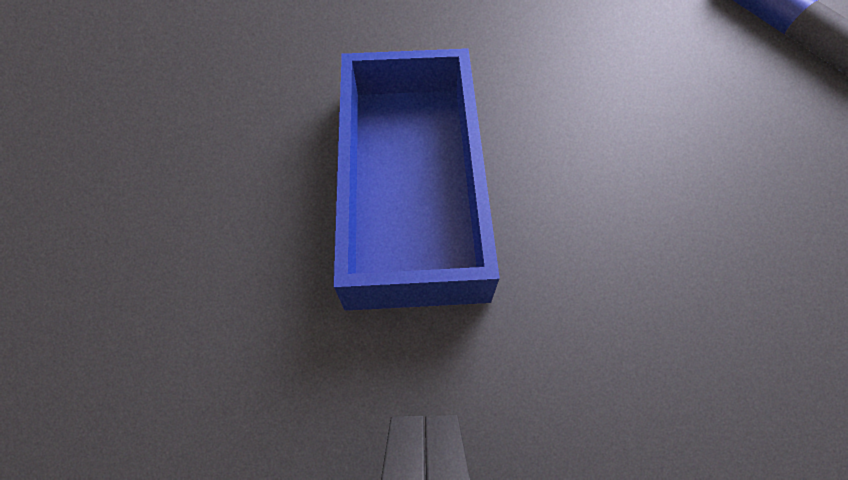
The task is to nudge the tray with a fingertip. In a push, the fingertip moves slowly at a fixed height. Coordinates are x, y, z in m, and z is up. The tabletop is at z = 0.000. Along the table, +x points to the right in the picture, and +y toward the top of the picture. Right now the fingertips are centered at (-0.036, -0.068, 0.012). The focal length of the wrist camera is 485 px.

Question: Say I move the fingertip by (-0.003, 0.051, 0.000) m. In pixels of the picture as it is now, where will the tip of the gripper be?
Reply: (414, 268)

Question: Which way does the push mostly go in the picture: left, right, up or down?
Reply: up

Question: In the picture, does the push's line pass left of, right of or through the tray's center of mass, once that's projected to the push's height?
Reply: Through it

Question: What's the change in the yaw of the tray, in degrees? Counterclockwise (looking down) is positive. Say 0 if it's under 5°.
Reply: 0

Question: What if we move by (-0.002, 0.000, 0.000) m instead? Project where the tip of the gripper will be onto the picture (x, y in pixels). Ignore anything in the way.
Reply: (418, 442)

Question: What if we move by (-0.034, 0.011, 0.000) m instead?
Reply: (305, 400)

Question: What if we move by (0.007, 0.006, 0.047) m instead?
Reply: (462, 385)

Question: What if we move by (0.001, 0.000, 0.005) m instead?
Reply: (427, 440)

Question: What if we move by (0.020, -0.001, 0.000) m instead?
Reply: (500, 445)
